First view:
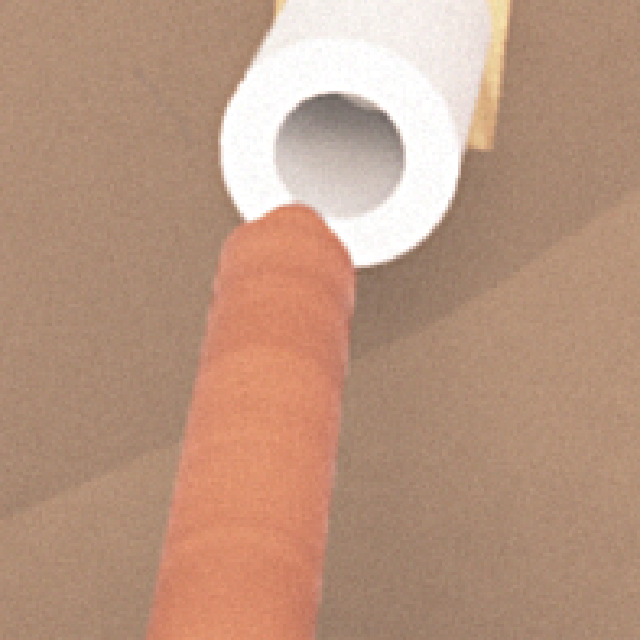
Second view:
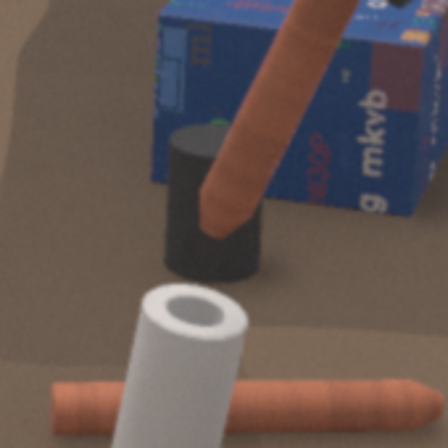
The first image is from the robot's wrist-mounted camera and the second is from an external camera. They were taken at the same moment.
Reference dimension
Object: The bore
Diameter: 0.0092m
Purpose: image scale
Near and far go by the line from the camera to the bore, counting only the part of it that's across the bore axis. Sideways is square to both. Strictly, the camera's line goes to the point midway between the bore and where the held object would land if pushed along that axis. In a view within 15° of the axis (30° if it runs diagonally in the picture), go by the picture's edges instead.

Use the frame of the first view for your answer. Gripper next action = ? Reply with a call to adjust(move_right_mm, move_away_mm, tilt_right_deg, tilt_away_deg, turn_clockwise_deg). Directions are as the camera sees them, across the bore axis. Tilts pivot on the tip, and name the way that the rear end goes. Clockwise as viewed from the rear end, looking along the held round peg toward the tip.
adjust(1.0, -0.8, -7, -11, 0)
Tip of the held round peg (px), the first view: (294, 229)
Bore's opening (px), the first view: (339, 156)
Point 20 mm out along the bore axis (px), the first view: (300, 254)
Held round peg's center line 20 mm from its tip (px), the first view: (265, 411)
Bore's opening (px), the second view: (195, 310)
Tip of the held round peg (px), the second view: (212, 229)
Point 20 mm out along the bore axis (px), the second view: (221, 192)
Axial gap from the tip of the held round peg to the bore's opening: 14 mm
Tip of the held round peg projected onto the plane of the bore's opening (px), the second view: (194, 313)
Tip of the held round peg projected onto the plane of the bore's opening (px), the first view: (321, 161)

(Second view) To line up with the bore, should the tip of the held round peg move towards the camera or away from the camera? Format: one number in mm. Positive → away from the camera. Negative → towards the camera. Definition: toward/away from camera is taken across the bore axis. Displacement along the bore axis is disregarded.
1

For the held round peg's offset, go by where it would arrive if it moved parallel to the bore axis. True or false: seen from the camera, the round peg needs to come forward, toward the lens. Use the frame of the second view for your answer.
False

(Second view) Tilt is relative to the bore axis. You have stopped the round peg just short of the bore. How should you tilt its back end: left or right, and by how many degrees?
Left, 13°
